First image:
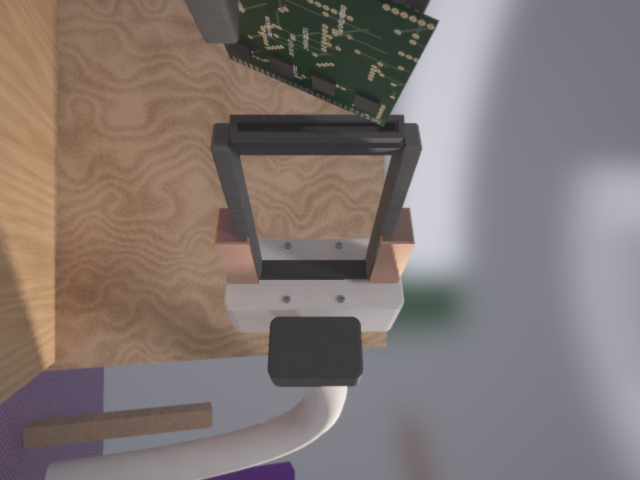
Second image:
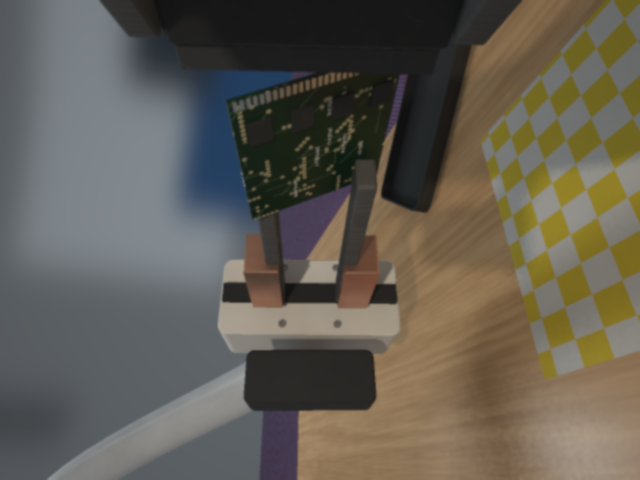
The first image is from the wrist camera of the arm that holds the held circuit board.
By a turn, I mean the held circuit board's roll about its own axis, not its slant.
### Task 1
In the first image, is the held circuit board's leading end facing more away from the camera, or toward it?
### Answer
away
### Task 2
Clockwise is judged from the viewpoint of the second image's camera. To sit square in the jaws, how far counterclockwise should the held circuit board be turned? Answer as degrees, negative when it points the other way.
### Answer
-24
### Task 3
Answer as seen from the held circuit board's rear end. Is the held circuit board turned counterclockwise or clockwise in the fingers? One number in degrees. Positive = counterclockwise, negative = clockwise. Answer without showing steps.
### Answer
-24
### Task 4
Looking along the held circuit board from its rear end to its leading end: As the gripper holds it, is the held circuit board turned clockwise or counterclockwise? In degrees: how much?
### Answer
clockwise, 24°
